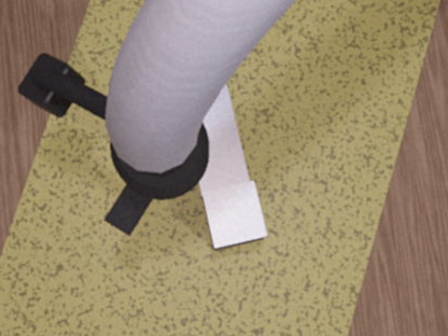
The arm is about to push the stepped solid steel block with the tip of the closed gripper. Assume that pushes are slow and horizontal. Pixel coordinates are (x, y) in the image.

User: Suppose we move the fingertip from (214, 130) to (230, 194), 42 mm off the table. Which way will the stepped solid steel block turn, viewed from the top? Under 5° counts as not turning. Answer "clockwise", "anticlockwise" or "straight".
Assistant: straight

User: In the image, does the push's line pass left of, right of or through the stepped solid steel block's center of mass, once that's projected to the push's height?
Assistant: Through it

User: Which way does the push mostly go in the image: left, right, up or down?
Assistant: down
